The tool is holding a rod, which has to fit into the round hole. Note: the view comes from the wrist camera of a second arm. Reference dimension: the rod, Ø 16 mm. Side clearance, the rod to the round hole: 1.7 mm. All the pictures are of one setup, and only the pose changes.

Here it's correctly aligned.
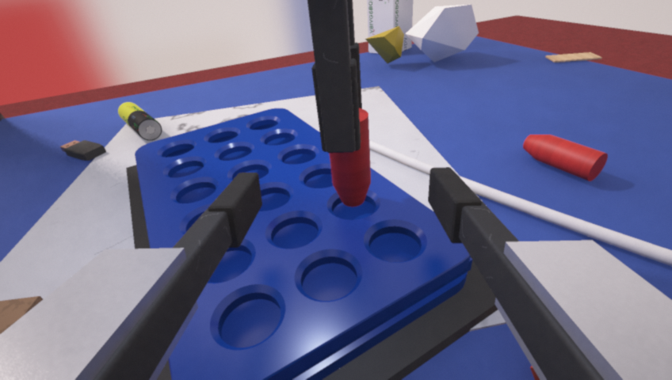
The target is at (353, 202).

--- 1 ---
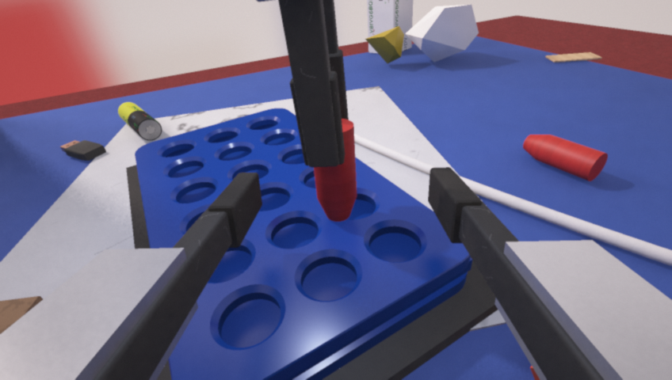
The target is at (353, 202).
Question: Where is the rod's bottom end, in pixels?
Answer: (338, 214)
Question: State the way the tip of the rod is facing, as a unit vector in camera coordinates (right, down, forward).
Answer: [0.07, 0.86, 0.51]

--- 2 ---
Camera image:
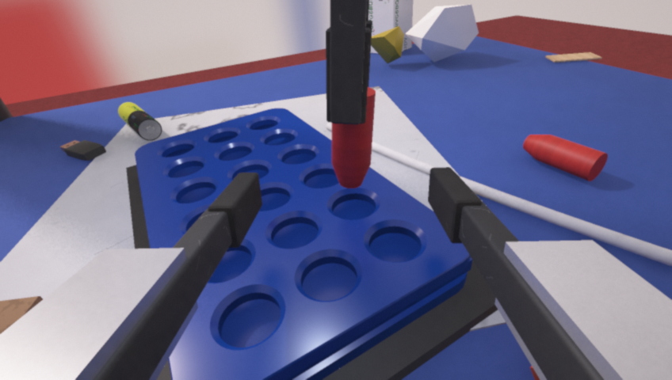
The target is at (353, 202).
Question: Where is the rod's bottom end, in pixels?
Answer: (350, 182)
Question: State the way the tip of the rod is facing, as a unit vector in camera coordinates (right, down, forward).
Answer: [-0.01, 0.85, 0.53]
